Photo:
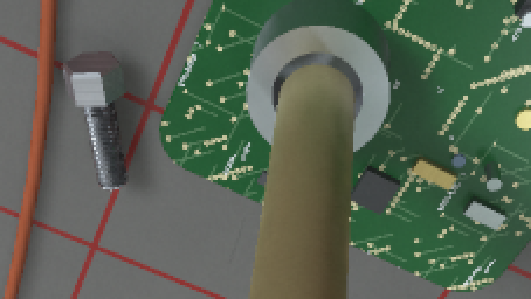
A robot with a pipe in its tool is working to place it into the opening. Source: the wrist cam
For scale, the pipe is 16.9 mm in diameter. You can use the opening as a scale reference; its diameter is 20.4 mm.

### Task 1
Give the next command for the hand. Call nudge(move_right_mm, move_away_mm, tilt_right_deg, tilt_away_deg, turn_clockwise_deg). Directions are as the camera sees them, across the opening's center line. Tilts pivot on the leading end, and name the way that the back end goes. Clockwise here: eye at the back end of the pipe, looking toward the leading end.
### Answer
nudge(0.0, 0.0, 0, 0, 0)

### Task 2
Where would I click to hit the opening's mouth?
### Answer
[317, 96]

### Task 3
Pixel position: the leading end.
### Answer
[316, 100]

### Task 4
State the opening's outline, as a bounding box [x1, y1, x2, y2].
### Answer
[272, 52, 362, 138]

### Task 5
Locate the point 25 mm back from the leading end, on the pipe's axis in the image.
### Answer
[311, 159]

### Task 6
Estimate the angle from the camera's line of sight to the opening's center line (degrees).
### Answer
27

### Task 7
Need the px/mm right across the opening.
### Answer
4.5

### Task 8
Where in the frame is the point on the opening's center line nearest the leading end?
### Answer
[316, 101]

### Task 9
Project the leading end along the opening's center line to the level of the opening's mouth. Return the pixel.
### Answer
[317, 96]
